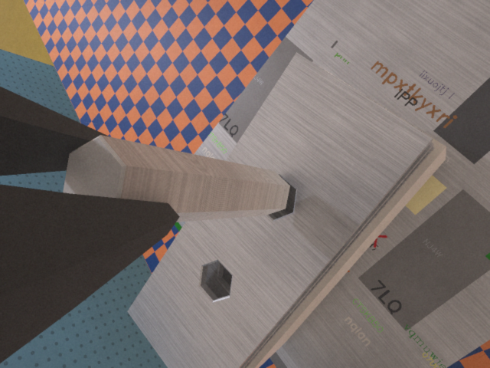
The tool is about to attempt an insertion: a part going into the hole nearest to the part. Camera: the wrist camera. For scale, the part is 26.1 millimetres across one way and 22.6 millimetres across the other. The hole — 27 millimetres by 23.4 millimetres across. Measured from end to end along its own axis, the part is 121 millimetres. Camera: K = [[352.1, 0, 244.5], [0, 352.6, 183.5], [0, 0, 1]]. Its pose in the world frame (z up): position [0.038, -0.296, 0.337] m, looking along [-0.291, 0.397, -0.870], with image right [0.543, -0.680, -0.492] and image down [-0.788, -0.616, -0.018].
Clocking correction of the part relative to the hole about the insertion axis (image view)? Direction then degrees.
CCW 3 deg

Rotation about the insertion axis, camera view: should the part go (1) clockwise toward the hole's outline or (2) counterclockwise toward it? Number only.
2

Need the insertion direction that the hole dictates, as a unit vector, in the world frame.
[0.00, 0.00, -1.00]

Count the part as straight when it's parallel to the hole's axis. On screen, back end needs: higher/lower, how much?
Lower, 2°

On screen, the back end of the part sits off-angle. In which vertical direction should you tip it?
Down

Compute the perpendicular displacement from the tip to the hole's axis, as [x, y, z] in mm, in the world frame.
[-2.9, -0.9, 0.0]

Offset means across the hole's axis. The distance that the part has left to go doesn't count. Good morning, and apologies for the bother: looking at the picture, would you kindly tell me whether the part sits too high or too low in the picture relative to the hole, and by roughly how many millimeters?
Too high, by 2.8 mm

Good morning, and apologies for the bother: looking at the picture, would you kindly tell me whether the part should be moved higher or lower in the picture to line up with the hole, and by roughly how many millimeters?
Lower, by 2.8 mm

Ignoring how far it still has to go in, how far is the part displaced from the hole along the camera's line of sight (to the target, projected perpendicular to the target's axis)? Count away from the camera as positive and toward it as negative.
-1.2 mm

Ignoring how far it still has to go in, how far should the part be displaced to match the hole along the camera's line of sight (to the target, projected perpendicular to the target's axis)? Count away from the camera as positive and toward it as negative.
+1.2 mm

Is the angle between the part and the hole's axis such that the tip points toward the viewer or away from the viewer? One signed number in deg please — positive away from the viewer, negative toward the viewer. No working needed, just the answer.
2

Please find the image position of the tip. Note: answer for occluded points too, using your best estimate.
(270, 193)

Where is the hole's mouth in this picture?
(276, 197)

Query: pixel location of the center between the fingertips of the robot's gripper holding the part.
(141, 184)

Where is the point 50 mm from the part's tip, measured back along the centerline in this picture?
(225, 190)

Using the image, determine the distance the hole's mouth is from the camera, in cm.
21.3 cm

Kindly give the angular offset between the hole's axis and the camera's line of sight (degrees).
24°

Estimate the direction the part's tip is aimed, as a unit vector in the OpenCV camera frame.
[0.46, 0.05, 0.88]

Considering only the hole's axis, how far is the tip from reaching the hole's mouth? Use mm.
10.8 mm

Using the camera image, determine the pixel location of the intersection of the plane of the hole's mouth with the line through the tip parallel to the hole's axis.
(277, 193)
